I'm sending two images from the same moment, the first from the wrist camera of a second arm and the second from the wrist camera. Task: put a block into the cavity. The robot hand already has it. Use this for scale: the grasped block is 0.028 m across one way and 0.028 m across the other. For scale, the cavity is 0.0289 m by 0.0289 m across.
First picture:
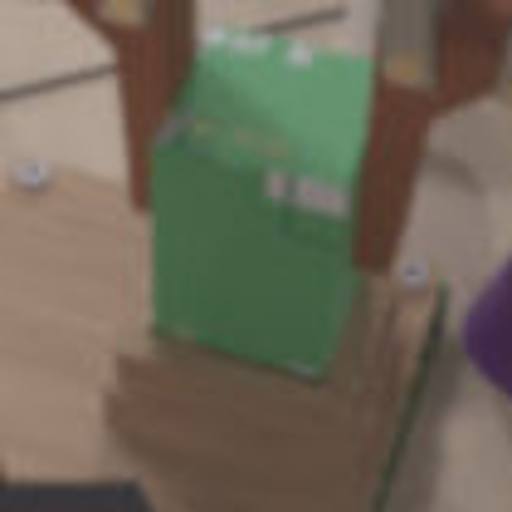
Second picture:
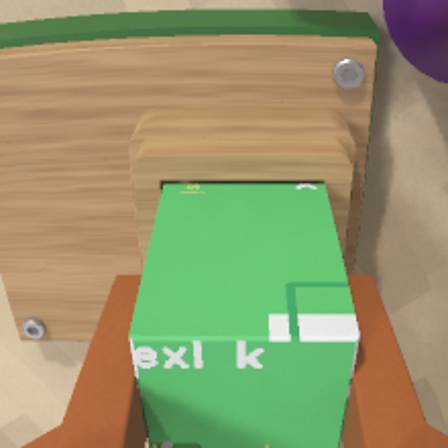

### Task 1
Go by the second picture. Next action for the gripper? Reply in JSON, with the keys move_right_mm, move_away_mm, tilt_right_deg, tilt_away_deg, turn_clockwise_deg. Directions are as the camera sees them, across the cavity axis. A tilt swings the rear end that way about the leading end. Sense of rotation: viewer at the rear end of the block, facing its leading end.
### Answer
{"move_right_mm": -0.3, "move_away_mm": 0.0, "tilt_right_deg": 0, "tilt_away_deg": 0, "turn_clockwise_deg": 0}
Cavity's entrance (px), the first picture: [262, 292]
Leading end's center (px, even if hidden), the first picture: [264, 292]
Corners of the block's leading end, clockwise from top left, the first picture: [211, 213], [367, 253], [321, 378], [156, 331]
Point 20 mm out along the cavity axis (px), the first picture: [269, 203]
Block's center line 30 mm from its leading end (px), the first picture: [274, 153]
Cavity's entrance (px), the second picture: [242, 248]
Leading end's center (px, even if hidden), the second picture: [244, 249]
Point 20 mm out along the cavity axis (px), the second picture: [243, 318]
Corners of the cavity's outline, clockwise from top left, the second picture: [159, 180], [325, 180], [314, 308], [171, 308]
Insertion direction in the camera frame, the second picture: [-0.01, -0.61, 0.80]
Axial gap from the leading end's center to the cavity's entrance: 0.2 mm
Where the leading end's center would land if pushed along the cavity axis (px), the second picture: [244, 248]
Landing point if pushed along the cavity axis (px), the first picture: [264, 293]
